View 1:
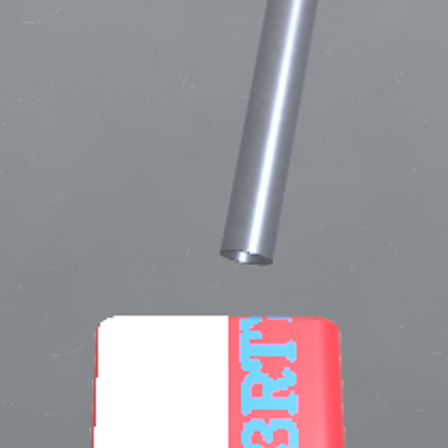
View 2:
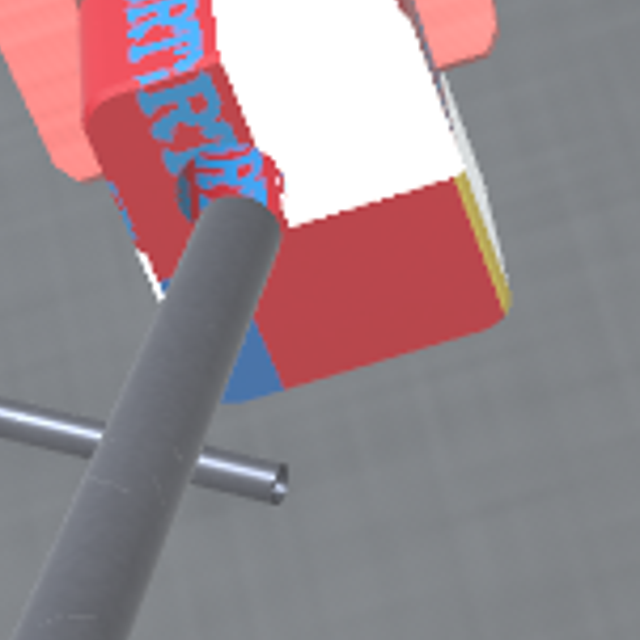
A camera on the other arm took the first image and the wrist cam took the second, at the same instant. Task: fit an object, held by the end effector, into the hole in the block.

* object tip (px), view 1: x=246, y=257
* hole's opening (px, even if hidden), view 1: x=255, y=356
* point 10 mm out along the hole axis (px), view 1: x=254, y=276
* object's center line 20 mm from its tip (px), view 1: x=275, y=96
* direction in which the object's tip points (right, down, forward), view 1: [-0.18, 0.93, -0.31]
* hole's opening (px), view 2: x=230, y=190
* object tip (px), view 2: x=238, y=233
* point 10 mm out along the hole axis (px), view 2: x=239, y=264
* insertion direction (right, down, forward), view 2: [-0.01, -0.52, 0.85]
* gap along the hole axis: 1.1 cm
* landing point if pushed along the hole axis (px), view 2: x=229, y=153
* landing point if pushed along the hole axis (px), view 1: x=247, y=345
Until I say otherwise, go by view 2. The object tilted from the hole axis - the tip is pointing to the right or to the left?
right
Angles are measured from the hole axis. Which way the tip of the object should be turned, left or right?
It should be turned to the left.
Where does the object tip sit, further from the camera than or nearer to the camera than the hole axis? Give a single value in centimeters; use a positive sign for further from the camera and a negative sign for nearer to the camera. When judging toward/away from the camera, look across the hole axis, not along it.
-0.4
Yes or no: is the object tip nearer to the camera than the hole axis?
yes
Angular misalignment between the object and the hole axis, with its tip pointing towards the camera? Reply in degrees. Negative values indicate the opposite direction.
-10.3
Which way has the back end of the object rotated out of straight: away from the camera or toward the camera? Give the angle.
Toward the camera, 10.3°
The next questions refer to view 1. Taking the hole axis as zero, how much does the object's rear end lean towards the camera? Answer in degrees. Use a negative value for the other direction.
12.8
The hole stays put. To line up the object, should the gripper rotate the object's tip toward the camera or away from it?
Rotate the tip 12.8° toward the camera.
